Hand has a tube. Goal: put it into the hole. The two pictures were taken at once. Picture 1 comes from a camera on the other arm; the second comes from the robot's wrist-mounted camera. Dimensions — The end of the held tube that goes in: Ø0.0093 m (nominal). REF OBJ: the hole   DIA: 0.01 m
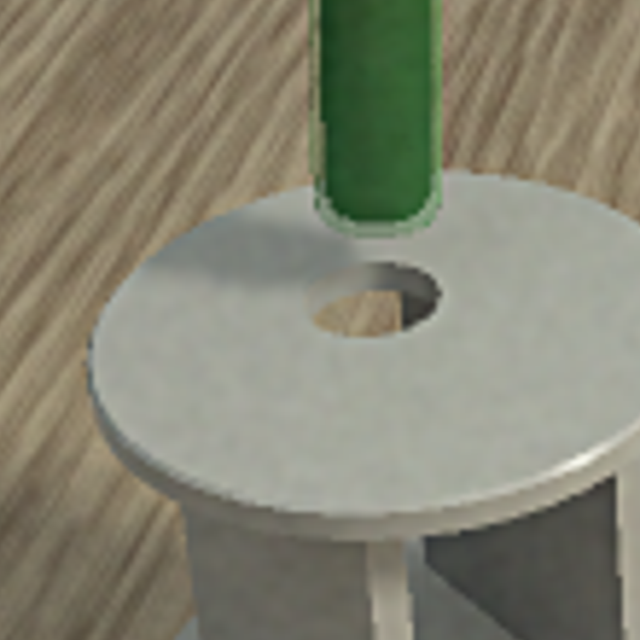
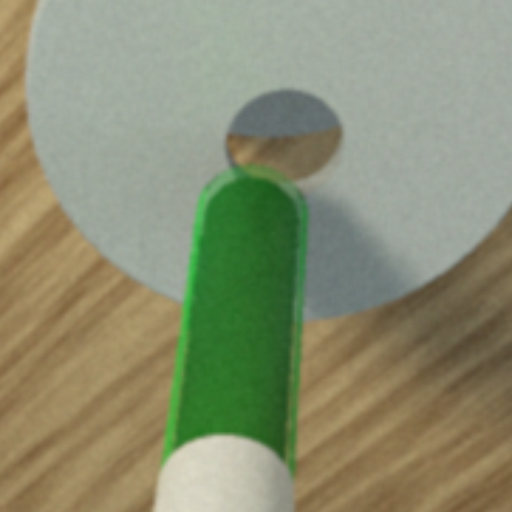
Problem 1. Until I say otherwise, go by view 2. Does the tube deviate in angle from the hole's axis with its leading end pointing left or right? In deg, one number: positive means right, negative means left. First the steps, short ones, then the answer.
Leading end at (252, 210)
30 mm back along its center line: (232, 426)
If it were straight, that would be at (262, 435)
The difference has a component of 29.2 px left
At about 13.96 px/mm, that's 29.2 / 13.96 = 2.1 mm
Its back end leans asin(2.1 / 30) = 4° that way, so its leading end points right
=> 4
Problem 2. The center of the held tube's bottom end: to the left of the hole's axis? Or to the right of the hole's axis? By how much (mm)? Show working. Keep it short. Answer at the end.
Leading end at (252, 210), hole at (284, 145)
Gap along the axis ≈ 4.9 mm
Pushed straight in, it lands at (251, 179)
Its miss has a component of 35.6 px left
Scale that way ≈ 11.85 px/mm
Offset = 35.6 / 11.85 = 3.0 mm
=> 3.0 mm left
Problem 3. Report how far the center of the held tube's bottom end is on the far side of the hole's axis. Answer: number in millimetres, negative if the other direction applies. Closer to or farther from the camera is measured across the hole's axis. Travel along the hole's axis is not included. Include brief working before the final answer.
View 2: leading end at (252, 210), hole at (284, 145)
View 1: leading end at (377, 210), hole at (371, 299)
Let g be the gap along the axis, d the offset away from view 2's camera, and s the offset to the right in view 2
s ≈ -3.0 mm
In view 2 it looks 5.0 mm out along the axis: 0.49 g + 0.87 d + 0.02 s = 5.0
In view 1 it looks 6.4 mm out along the axis: 0.85 g + 0.46 d - 0.27 s = 6.4
Solving: g = 4.9 mm, d = 3.0 mm
=> 3.0
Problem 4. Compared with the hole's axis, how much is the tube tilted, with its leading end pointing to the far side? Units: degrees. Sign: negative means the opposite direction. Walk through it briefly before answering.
If it were straight, the tube would be seen about 31° from end-on
It's seen about 30° from end-on
Its back end leans 31 - 30 = 1° to the near side, so its leading end points to the far side
=> 1
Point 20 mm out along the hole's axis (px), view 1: (346, 54)
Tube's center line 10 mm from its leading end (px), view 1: (376, 87)
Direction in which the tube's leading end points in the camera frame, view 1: [-0.01, 0.87, 0.49]
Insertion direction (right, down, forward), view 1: [0.07, 0.86, 0.50]
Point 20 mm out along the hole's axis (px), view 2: (294, 280)
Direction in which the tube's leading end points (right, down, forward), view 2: [0.07, -0.71, 0.70]
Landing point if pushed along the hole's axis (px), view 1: (383, 267)
